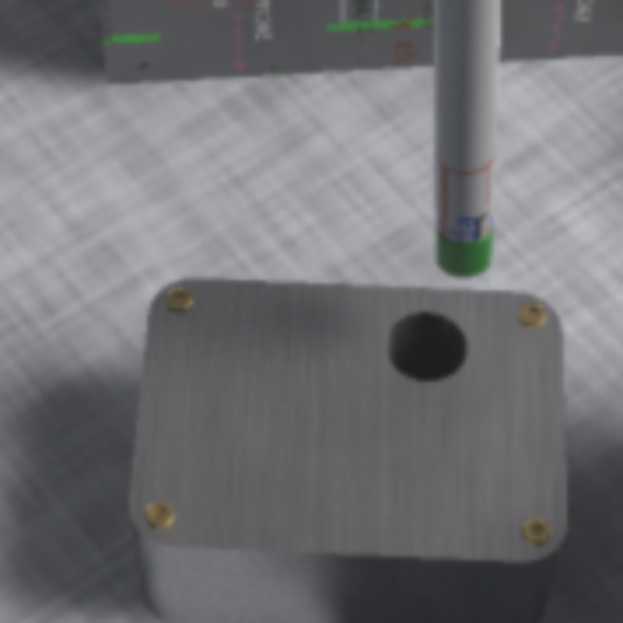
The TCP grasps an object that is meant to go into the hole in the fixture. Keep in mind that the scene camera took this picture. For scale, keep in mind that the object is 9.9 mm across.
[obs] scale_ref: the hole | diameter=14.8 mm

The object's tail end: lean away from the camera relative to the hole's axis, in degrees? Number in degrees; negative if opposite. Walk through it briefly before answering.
If it were straight, the object would be seen about 34° from end-on
It's seen about 40° from end-on
Its tail end leans 40 - 34 = 6° further from the camera, so its lower end points nearer to the camera
Answer: +6
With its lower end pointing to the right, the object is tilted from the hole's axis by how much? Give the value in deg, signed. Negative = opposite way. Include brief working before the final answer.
Lower end at [463, 260]
50 mm back along its center line: [467, 49]
If it were straight, that would be at [489, 75]
The difference has a component of 25.3 px to the left
At about 6.59 px/mm, that's 25.3 / 6.59 = 3.8 mm
Its tail end leans asin(3.8 / 50) = 4° that way, so its lower end points to the right
Answer: +4
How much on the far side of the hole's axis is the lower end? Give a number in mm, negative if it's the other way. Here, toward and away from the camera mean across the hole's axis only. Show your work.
Lower end at [463, 260], hole at [426, 346]
Gap along the axis ≈ 23.0 mm
Pushed straight in, it lands at [453, 330]
Its miss has a component of 19.4 px further from the camera
Scale that way ≈ 4.68 px/mm
Offset = 19.4 / 4.68 = 4.1 mm
Answer: +4.1
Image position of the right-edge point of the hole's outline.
[467, 351]
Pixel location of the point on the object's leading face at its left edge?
[440, 258]
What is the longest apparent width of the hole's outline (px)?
82 px
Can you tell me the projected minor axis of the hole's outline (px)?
69 px
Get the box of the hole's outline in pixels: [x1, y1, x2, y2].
[386, 312, 467, 381]
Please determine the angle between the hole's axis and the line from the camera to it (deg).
32°
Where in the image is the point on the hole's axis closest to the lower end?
[435, 276]
